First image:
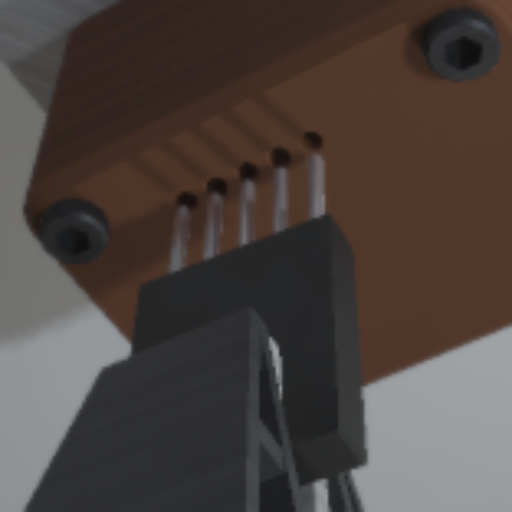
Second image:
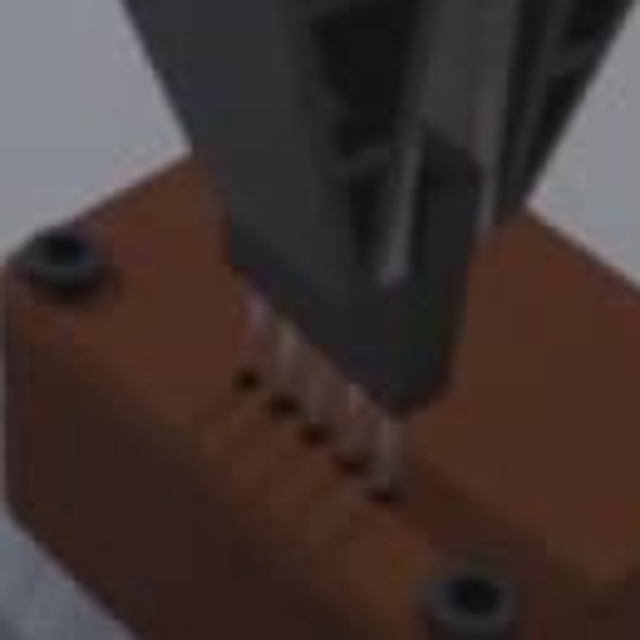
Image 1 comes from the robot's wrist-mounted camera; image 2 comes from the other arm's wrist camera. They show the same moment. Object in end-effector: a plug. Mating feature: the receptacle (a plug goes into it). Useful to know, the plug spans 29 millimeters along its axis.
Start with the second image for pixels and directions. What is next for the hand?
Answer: Roll the plug 4.4° counterclockwise, as seen from its rear end. Then push it straight in.
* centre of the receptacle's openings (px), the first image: (247, 172)
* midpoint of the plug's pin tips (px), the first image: (248, 186)
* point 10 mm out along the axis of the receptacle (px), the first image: (244, 256)
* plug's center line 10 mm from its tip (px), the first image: (244, 272)
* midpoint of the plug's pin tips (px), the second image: (318, 419)
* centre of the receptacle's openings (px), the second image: (314, 435)
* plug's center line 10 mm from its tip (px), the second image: (331, 319)
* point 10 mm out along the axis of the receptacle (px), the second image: (326, 336)
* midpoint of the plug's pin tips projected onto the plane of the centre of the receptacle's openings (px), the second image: (317, 434)
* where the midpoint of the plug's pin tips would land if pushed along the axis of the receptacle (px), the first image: (248, 174)
